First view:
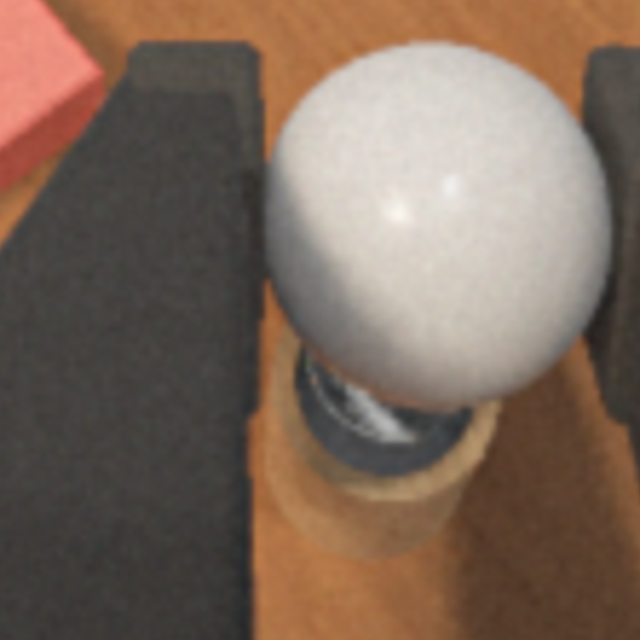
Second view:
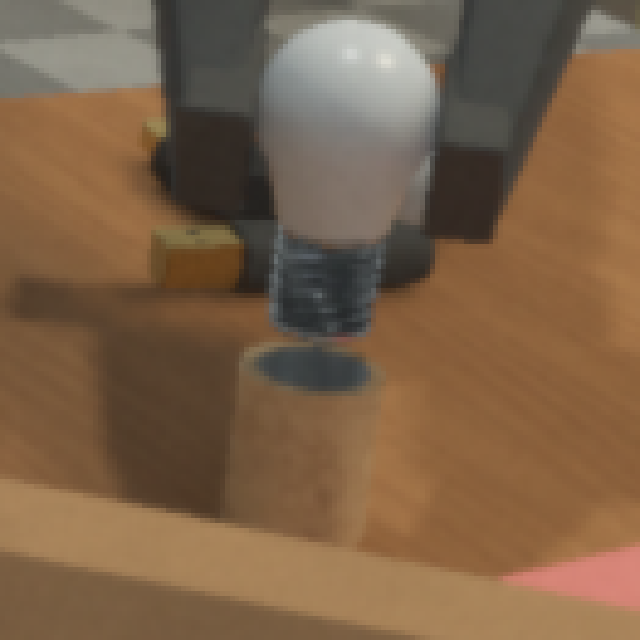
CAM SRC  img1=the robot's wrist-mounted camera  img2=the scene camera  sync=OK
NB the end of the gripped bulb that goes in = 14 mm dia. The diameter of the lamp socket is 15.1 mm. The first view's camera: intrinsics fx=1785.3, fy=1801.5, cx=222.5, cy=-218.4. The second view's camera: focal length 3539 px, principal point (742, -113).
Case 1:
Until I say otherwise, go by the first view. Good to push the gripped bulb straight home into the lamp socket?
Yes. It's lined up and straight, so guide it straight in.
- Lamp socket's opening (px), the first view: (385, 381)
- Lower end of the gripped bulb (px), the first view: (392, 357)
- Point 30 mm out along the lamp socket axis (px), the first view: (423, 251)
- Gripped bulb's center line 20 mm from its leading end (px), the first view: (418, 269)
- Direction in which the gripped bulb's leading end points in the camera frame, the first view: [-0.02, 0.57, 0.82]
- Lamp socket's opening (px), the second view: (313, 368)
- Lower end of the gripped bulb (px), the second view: (319, 326)
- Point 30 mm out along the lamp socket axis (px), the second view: (343, 148)
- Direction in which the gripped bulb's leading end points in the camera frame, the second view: [-0.15, 0.96, 0.23]
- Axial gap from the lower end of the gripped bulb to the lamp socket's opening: 5.9 mm
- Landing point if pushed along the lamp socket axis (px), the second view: (313, 368)
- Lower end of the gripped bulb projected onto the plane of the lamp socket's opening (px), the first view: (385, 379)
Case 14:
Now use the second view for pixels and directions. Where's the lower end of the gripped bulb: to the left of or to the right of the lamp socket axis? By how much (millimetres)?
0.0 mm
